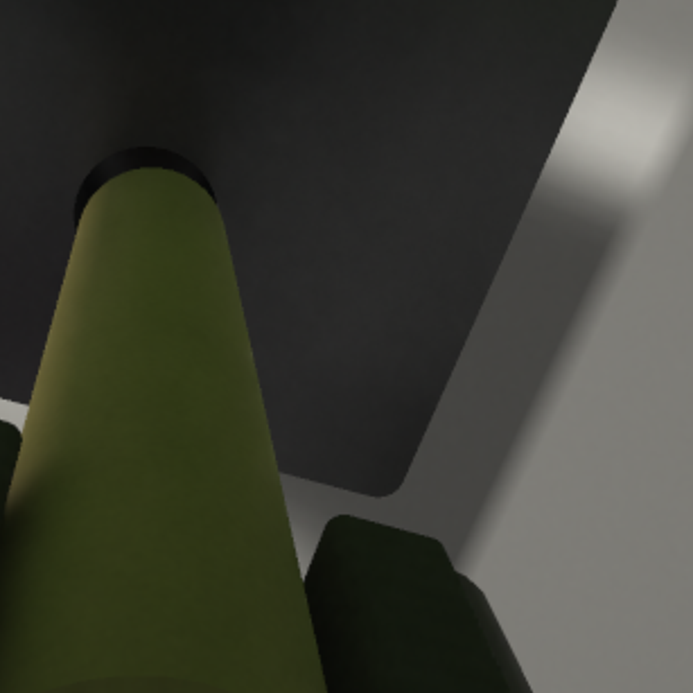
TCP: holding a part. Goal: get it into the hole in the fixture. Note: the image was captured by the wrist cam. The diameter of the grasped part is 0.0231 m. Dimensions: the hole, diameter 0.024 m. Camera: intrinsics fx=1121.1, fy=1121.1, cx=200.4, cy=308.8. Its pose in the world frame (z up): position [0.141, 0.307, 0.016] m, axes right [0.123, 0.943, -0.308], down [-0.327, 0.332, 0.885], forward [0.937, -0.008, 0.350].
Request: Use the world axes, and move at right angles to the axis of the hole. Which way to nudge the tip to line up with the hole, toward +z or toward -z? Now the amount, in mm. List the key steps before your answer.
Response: Move to the right ≈ -1.0 mm, along [0.16, 0.95, -0.28]
Move further from the camera ≈ 0.1 mm, along [0.05, 0.28, 0.96]
z: -1.0 × -0.28 + 0.1 × 0.96 = 0.4 mm
Answer: +z, 0.4 mm
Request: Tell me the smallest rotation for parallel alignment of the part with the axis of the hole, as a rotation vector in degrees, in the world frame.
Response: [1, 3, -1]
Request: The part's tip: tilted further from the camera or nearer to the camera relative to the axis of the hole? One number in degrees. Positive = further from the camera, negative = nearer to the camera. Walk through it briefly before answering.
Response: Tip at (151, 240)
50 mm back along its center line: (149, 355)
If it were straight, that would be at (151, 380)
The difference has a component of 25.4 px nearer to the camera
At about 7.91 px/mm, that's 25.4 / 7.91 = 3.2 mm
Its tail end leans asin(3.2 / 50) = 4° that way, so its tip points further from the camera
Answer: 4
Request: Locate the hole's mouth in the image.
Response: (146, 217)
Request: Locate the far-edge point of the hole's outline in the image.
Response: (145, 284)
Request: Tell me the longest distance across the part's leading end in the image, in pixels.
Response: 147 px
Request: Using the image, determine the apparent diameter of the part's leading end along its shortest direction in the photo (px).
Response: 142 px
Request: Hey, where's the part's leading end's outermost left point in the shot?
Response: (77, 239)
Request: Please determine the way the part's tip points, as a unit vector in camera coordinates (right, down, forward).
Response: [-0.03, -0.32, 0.95]
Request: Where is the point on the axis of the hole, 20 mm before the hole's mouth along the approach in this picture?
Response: (145, 257)
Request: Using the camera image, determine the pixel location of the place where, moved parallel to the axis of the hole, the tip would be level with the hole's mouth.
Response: (151, 217)
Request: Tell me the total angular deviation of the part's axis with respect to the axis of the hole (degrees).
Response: 4°
